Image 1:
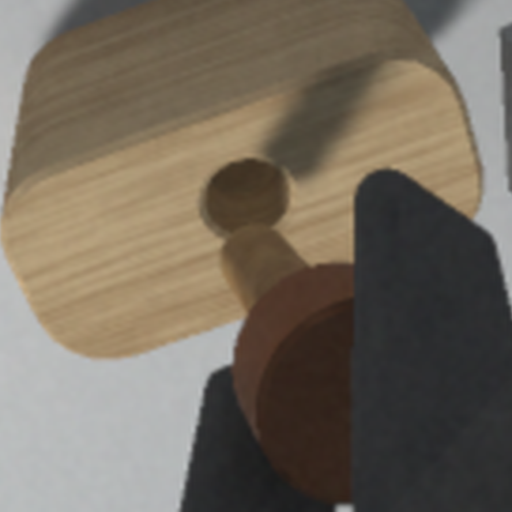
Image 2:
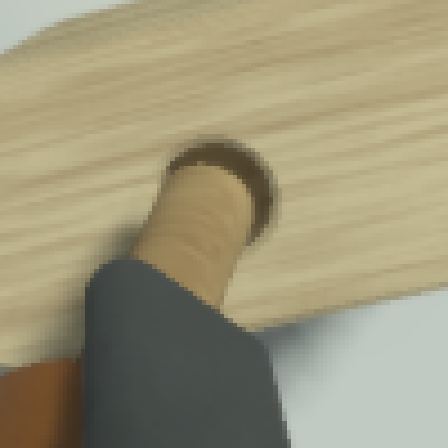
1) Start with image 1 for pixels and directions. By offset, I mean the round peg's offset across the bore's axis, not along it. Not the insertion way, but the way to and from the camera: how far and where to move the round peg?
1.5 mm closer to the camera
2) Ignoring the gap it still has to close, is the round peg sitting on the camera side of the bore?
No
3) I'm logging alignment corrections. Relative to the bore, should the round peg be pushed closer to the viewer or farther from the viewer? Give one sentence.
It should be pushed closer to the viewer.
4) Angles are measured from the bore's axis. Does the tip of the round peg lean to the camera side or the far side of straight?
It leans to the far side, by 15°.
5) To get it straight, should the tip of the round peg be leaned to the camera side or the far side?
Lean it 15° to the camera side.
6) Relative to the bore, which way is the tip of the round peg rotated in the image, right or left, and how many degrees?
Left, 8 degrees
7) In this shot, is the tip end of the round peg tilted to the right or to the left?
It's tilted to the left.
